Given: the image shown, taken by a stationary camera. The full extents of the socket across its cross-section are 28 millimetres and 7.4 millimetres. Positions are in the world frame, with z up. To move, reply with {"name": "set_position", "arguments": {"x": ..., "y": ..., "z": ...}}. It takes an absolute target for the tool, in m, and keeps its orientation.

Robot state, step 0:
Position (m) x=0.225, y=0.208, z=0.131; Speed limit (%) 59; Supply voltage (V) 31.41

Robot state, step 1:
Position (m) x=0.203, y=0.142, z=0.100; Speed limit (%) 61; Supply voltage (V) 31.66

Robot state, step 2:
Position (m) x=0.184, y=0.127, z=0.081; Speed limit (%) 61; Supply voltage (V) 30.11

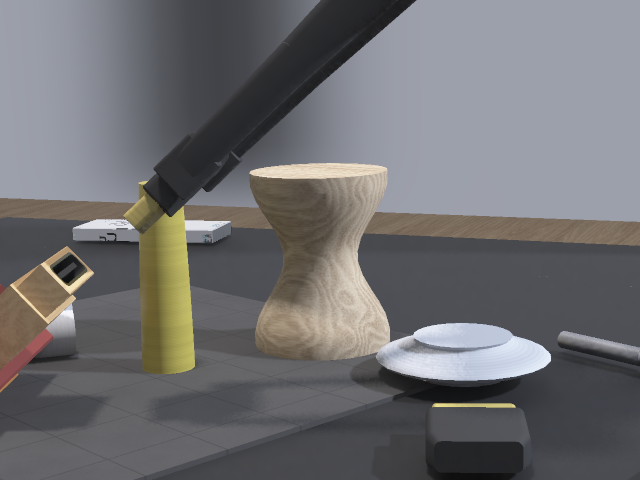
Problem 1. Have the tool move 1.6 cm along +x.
{"name": "set_position", "arguments": {"x": 0.200, "y": 0.127, "z": 0.081}}
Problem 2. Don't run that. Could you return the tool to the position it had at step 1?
{"name": "set_position", "arguments": {"x": 0.203, "y": 0.142, "z": 0.100}}
